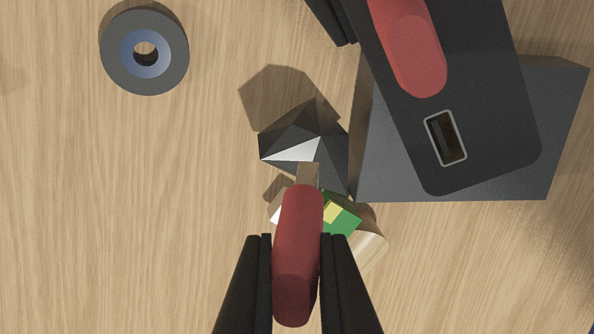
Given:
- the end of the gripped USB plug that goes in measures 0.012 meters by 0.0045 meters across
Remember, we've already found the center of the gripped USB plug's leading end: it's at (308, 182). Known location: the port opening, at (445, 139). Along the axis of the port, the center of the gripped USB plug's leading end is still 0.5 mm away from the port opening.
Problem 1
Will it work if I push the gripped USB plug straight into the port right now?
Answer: Not yet. Tilt the gripped USB plug's back end 4.6° right, pivoting on its leading end. Twist it 26.0° counterclockwise, as seen from its back end. Move the gripped USB plug 31.1 mm right and 4.6 mm towards the camera. Then push it straight in.
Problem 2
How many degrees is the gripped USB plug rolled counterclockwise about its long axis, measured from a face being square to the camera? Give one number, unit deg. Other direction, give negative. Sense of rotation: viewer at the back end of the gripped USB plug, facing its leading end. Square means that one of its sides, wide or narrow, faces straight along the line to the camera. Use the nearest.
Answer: 6.7
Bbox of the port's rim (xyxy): [425, 110, 465, 165]
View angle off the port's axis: 31.9°
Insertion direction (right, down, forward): [0.04, -0.54, 0.84]
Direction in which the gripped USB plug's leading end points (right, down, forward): [0.11, -0.56, 0.82]
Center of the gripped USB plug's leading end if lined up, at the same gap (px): (446, 140)
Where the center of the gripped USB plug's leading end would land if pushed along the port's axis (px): (308, 181)
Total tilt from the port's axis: 4.7°
